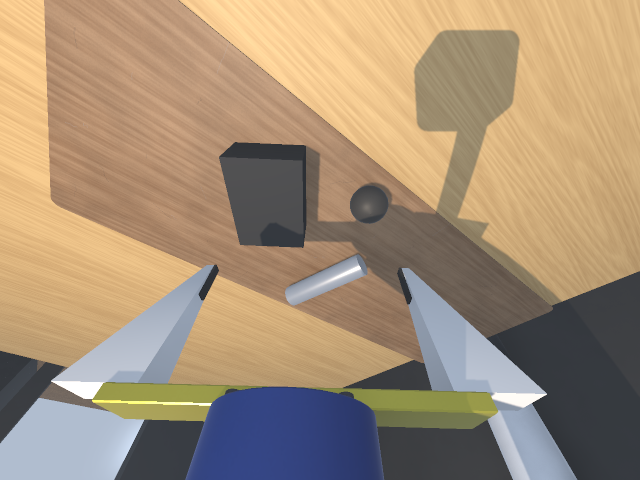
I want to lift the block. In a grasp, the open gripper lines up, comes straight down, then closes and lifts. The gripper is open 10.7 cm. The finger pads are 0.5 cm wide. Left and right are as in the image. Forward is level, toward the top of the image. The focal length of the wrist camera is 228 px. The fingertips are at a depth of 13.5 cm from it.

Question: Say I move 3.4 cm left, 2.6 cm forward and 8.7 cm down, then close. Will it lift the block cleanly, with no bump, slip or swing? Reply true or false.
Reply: true

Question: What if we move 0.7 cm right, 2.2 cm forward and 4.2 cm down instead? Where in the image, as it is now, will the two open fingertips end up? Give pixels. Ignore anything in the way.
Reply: (242, 199) and (400, 201)

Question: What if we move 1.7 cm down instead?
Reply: (227, 248) and (391, 251)

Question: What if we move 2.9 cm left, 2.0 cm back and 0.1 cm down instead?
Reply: (183, 287) and (345, 290)

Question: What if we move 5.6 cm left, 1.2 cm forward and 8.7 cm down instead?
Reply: (187, 184) and (310, 185)
